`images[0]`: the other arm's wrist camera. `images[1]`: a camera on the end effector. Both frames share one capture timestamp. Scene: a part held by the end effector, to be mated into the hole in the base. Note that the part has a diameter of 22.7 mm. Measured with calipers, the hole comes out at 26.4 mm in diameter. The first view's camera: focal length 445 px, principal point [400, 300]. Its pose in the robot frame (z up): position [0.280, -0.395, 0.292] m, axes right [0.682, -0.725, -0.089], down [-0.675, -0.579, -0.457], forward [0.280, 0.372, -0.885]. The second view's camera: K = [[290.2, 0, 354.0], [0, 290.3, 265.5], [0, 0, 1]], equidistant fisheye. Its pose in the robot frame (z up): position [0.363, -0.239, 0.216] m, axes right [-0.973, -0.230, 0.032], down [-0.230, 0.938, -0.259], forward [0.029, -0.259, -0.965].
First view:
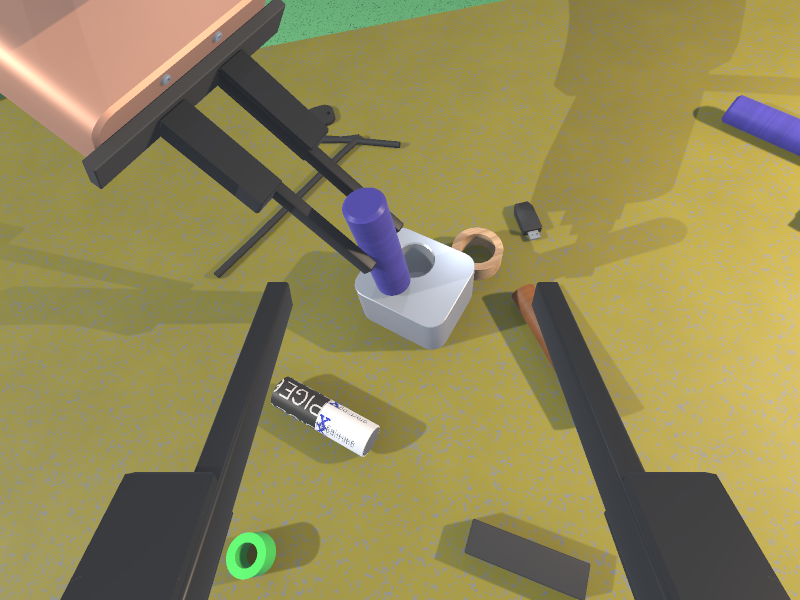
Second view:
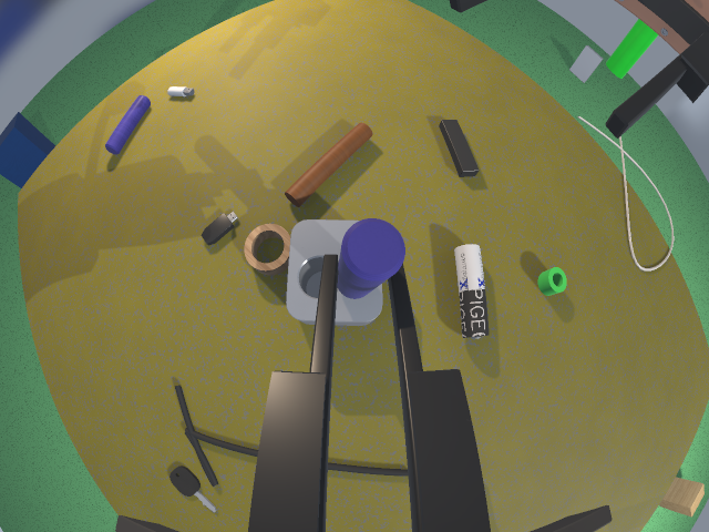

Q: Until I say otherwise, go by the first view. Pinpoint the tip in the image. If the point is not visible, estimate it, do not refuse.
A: [393, 281]

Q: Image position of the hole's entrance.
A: [414, 259]

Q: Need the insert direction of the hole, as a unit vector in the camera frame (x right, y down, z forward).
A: [0.09, 0.46, 0.89]

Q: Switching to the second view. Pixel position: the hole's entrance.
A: [319, 277]

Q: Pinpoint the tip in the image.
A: [354, 280]

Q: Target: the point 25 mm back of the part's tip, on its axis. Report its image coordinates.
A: [358, 274]

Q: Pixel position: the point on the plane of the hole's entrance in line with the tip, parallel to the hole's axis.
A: [354, 281]

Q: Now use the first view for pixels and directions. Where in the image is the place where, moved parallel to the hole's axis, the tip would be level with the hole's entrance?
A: [394, 283]

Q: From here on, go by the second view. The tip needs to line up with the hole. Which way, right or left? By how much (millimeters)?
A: 22 mm left

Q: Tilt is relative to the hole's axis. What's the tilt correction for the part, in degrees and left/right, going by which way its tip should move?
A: 3° right

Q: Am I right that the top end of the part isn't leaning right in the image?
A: No

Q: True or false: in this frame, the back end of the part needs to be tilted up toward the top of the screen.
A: True

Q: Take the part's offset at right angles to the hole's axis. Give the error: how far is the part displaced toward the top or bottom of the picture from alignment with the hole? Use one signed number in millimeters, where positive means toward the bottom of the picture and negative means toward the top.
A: +3 mm
